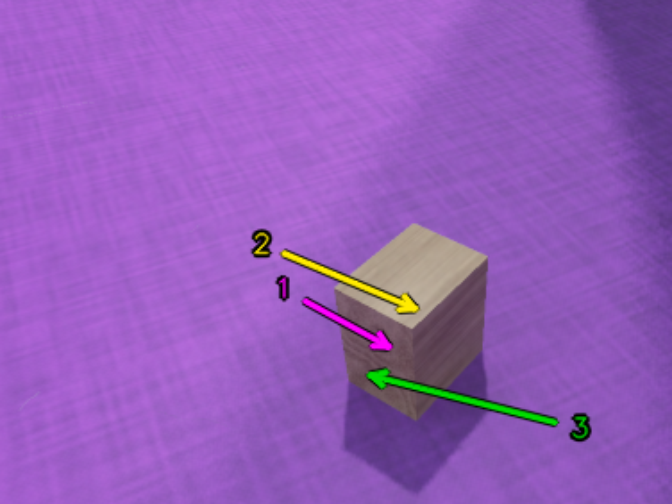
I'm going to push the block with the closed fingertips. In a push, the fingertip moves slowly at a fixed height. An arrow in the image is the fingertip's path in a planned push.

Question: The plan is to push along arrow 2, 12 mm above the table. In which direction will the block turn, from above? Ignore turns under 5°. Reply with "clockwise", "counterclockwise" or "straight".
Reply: clockwise
